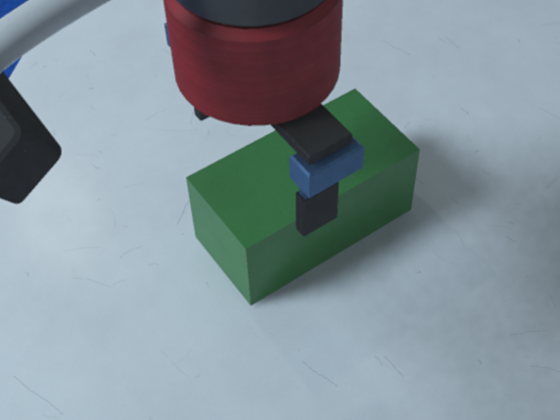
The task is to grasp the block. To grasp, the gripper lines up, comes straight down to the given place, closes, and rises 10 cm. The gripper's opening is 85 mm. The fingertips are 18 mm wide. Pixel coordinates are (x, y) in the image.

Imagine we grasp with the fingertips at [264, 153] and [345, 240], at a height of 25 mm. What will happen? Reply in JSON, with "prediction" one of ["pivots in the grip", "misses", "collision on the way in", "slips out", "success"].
{"prediction": "success"}
